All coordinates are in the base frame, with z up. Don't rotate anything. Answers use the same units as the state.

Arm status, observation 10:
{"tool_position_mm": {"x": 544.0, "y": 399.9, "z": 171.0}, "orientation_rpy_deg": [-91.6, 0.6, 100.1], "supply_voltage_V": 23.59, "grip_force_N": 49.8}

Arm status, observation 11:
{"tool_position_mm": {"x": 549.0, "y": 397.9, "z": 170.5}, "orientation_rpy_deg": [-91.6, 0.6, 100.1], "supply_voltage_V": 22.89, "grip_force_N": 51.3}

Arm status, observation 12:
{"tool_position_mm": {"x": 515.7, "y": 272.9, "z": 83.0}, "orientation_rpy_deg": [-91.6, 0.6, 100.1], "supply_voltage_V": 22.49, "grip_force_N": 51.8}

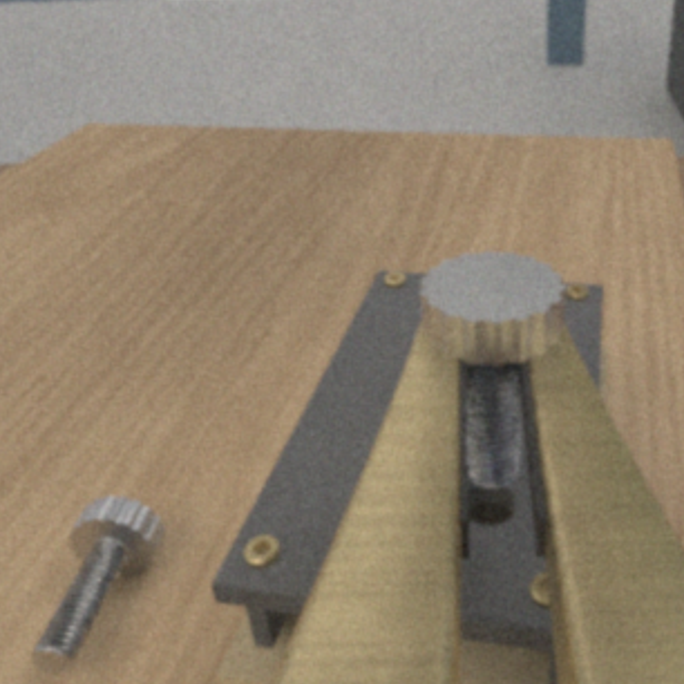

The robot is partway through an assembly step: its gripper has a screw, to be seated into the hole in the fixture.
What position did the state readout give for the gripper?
{"x": 515.7, "y": 272.9, "z": 83.0}
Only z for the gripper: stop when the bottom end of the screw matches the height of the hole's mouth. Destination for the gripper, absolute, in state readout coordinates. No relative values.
{"x": 515.7, "y": 272.9, "z": 79.0}
